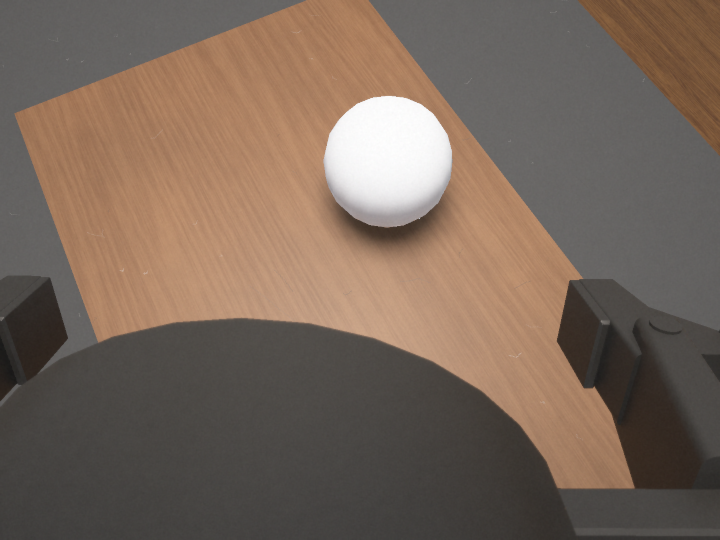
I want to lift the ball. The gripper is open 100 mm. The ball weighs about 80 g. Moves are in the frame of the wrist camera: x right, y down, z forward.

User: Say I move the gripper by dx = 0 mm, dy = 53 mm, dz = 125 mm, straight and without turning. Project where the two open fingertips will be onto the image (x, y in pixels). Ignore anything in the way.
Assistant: [222, 408] and [451, 409]

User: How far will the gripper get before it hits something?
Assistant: All the way

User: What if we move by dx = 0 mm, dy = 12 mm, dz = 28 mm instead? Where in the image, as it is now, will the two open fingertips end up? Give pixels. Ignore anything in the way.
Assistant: [123, 349] and [519, 351]

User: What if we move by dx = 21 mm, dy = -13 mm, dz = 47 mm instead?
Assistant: [224, 252] and [571, 254]

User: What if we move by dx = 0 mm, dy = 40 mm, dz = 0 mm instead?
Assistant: [60, 506] and [562, 509]
